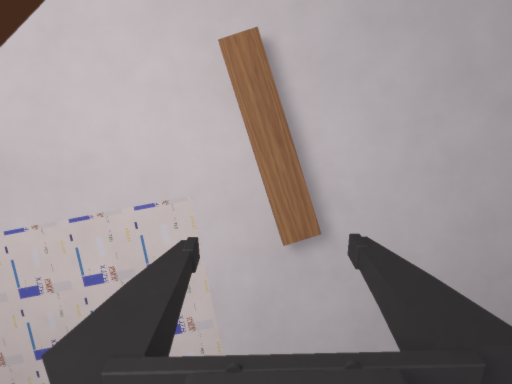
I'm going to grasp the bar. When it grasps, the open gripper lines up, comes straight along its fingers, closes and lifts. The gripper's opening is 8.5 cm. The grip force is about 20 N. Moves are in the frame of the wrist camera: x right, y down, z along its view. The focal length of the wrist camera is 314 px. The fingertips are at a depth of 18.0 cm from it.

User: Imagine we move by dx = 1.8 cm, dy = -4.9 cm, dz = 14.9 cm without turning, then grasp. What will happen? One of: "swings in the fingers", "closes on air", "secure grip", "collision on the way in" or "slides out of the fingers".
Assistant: secure grip

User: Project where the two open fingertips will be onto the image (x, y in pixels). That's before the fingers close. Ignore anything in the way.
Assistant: (241, 175) and (323, 174)

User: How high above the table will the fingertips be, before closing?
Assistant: 0.8 cm
